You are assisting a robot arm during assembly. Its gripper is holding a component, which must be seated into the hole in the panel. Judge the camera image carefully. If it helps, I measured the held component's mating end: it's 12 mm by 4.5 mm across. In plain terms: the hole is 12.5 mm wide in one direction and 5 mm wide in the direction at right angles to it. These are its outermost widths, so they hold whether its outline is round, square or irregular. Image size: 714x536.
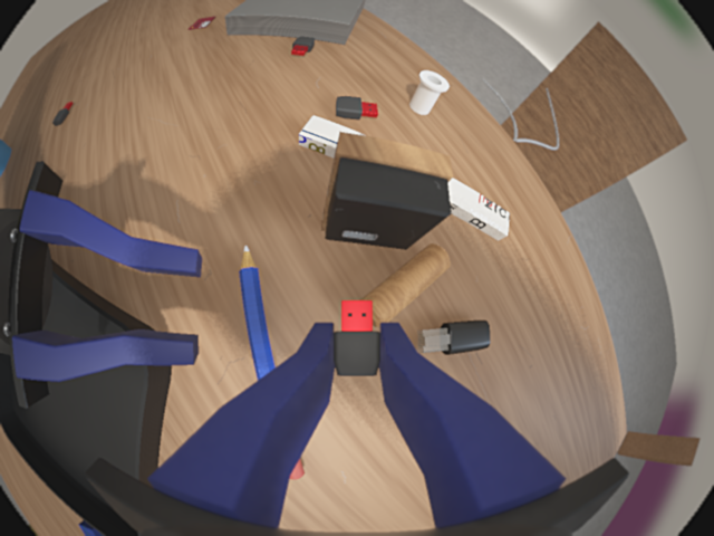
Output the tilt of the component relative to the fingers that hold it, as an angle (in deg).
68°
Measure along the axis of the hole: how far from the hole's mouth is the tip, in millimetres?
24 mm
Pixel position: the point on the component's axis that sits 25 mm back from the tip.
(357, 363)
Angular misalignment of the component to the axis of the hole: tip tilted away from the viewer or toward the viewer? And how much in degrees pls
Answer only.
toward, 1°
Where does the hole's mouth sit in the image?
(359, 235)
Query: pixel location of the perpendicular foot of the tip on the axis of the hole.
(356, 298)
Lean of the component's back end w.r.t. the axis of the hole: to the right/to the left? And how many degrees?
right, 3°
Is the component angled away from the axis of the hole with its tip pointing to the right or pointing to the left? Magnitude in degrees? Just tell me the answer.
left, 3°
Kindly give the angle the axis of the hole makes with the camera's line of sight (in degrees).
69°
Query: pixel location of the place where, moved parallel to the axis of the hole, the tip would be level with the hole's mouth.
(360, 242)
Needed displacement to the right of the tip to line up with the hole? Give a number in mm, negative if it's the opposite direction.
0
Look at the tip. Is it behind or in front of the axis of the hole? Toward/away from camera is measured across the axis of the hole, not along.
behind
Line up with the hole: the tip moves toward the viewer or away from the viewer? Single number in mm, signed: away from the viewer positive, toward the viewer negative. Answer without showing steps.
-7
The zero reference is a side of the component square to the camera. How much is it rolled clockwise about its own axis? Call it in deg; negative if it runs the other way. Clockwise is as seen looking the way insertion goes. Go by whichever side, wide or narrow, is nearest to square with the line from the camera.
0
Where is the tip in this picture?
(357, 300)
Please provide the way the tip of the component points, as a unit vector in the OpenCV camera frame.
[0.00, -0.97, 0.22]
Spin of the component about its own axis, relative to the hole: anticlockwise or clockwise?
anticlockwise
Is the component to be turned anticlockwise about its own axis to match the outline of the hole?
no
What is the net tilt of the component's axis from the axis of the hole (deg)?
4°
